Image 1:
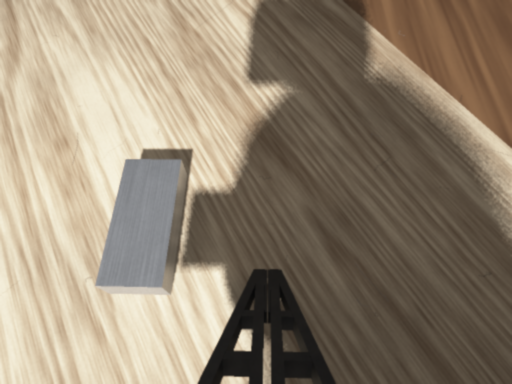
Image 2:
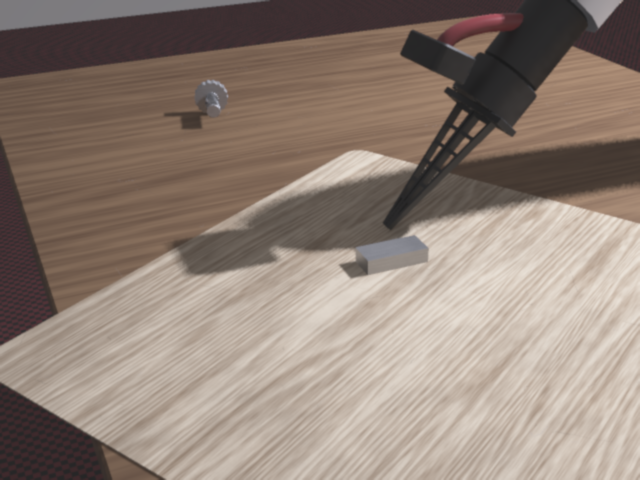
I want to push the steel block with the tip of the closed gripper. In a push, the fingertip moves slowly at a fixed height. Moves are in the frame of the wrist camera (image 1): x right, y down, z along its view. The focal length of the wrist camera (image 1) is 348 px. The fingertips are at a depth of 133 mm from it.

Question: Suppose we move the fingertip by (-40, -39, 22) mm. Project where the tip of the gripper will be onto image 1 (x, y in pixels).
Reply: (176, 174)

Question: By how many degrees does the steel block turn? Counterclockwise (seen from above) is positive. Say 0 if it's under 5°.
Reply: 21

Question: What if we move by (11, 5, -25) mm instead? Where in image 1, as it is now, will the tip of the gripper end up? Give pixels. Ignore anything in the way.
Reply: (304, 308)

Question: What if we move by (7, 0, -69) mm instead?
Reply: (316, 361)
